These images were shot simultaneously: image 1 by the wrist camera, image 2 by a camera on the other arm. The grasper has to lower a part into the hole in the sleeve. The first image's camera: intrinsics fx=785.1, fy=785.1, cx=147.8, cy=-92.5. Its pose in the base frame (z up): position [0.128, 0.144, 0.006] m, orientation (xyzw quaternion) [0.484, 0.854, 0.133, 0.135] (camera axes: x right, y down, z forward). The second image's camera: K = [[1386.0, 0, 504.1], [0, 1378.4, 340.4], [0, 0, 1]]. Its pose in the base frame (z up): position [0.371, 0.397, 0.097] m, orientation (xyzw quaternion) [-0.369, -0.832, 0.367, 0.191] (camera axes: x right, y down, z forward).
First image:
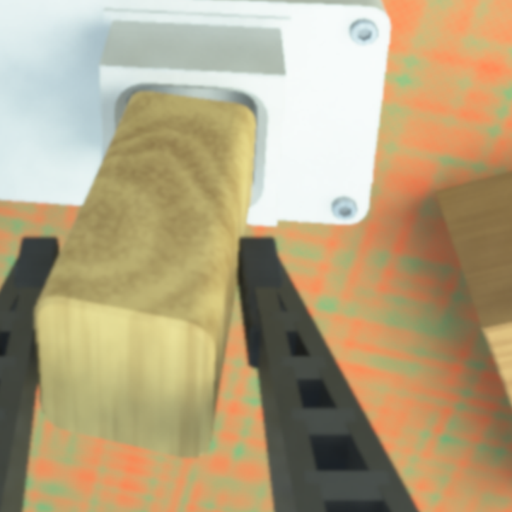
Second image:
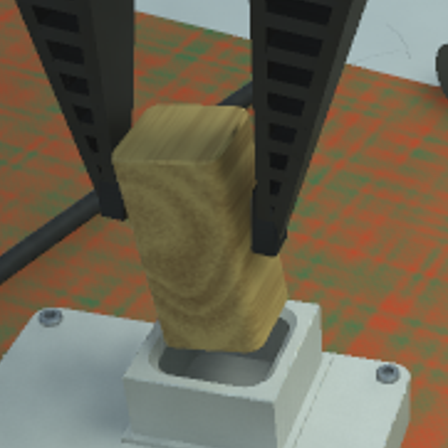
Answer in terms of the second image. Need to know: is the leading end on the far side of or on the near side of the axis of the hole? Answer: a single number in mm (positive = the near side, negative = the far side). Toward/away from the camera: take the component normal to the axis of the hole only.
-3

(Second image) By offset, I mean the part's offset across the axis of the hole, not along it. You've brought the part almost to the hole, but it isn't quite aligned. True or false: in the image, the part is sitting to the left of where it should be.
False

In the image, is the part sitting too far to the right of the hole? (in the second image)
Yes

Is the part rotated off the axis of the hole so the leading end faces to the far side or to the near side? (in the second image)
Near side

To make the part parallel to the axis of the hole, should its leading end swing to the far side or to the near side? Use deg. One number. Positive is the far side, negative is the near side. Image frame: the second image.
+4
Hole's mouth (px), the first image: (190, 149)
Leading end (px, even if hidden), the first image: (190, 149)
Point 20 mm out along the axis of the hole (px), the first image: (184, 221)
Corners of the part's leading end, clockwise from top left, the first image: (132, 89), (253, 106), (247, 207), (132, 188)
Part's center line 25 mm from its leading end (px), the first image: (163, 240)
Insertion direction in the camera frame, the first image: [0.10, -0.36, 0.93]
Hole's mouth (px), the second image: (224, 338)
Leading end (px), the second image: (228, 320)
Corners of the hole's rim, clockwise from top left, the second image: (191, 296), (294, 313), (259, 384), (150, 365)
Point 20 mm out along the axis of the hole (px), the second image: (216, 273)
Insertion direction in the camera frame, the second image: [-0.05, 0.75, 0.66]
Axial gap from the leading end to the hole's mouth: 4 mm
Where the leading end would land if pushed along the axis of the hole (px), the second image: (229, 331)
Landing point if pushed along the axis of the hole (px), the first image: (191, 137)

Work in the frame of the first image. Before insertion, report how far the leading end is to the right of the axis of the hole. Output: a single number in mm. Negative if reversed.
0
